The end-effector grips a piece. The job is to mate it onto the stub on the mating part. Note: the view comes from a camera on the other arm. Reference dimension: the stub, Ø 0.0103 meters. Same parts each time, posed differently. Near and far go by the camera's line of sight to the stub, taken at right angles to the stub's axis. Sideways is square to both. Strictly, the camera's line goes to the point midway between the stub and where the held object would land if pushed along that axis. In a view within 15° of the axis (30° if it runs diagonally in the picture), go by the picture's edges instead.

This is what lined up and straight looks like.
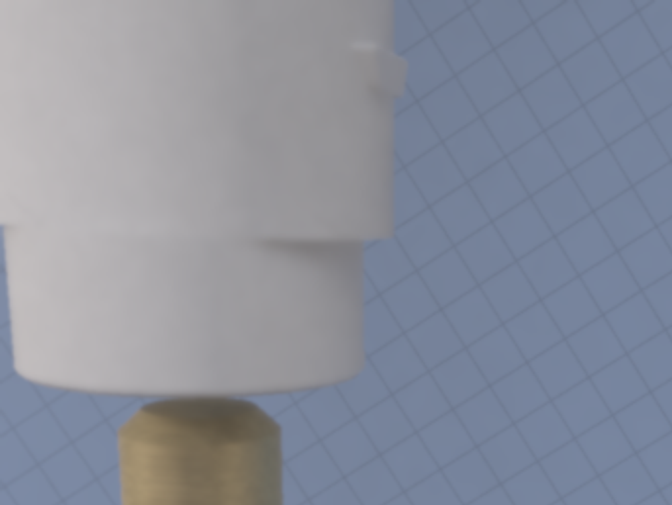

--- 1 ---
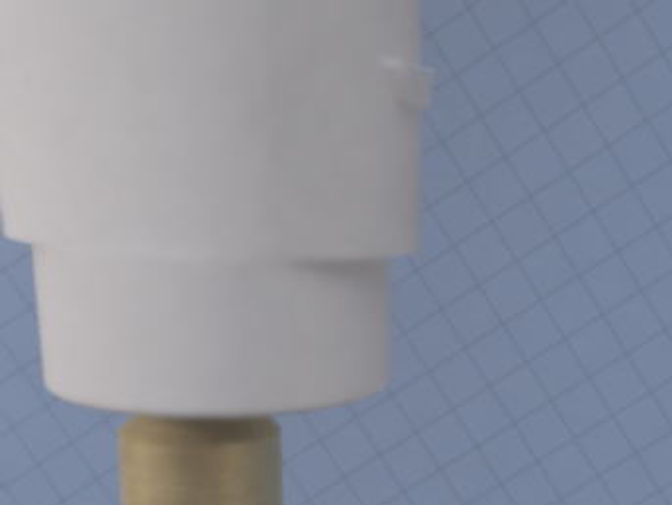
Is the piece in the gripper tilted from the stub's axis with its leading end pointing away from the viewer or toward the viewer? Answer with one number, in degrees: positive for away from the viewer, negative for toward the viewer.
2
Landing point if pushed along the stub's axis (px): (227, 408)

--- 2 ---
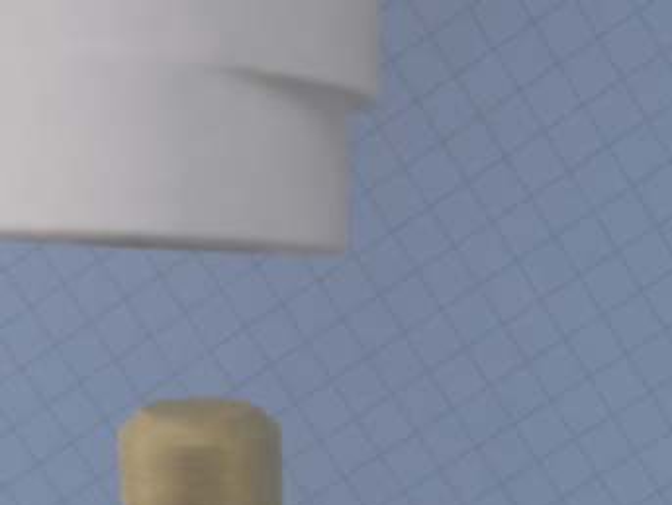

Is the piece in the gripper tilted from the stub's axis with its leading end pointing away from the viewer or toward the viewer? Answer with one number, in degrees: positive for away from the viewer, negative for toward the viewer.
-6
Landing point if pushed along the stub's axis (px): (179, 416)

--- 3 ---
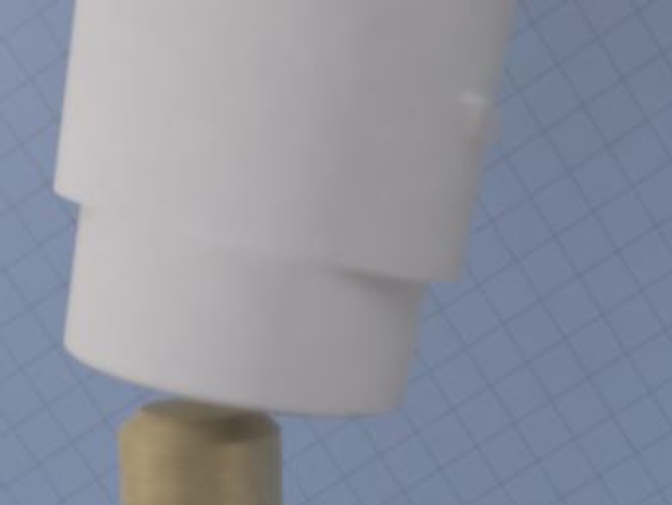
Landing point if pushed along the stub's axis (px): (243, 409)

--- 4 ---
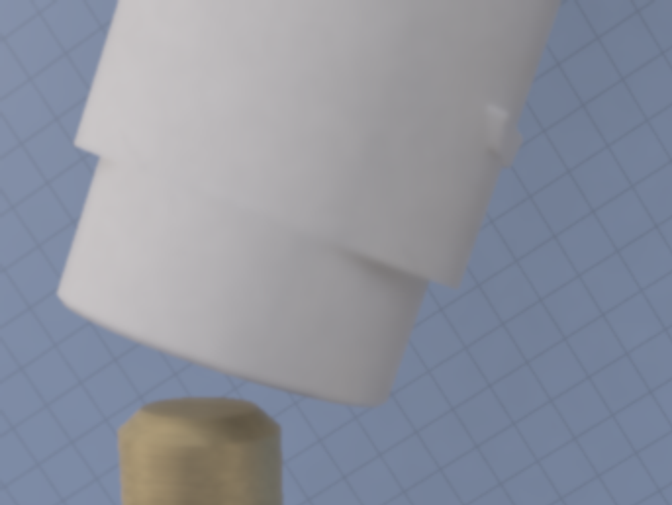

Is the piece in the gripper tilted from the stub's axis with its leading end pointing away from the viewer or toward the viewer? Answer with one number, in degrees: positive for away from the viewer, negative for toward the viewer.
-1
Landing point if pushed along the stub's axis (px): (231, 407)

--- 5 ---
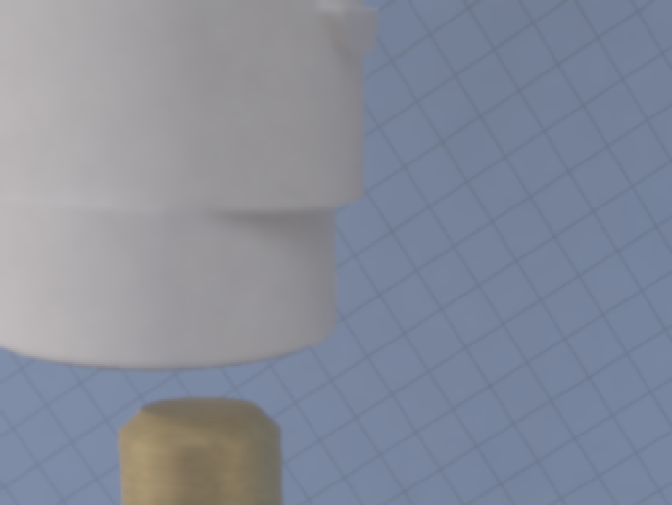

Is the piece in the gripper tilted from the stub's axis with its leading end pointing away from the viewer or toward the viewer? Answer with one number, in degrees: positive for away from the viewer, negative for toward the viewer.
7
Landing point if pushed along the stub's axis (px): (172, 405)

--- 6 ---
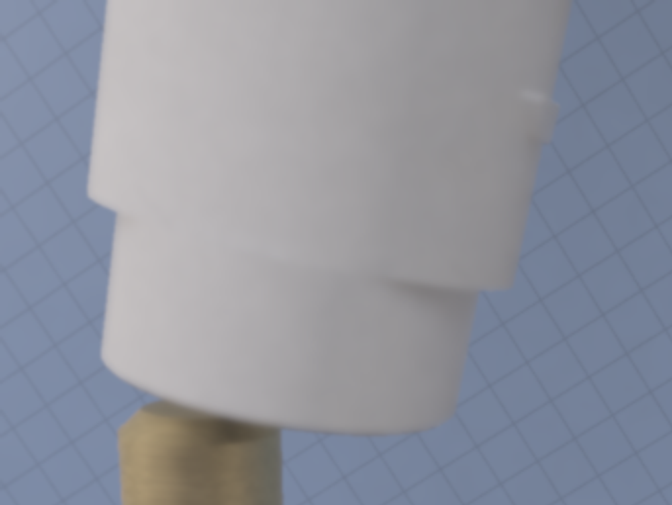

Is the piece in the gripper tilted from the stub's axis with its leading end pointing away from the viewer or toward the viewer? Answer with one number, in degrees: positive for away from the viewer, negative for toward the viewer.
5
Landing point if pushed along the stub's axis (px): (287, 423)

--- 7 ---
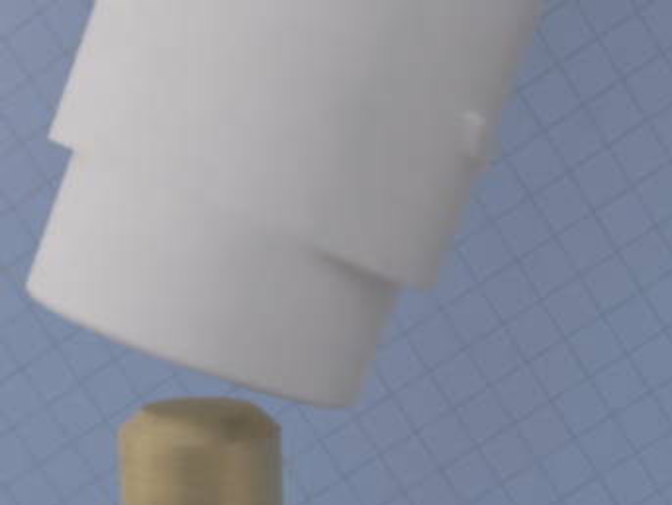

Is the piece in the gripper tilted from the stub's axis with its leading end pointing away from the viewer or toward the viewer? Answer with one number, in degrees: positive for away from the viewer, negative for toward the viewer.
-1
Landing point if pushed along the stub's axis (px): (202, 406)
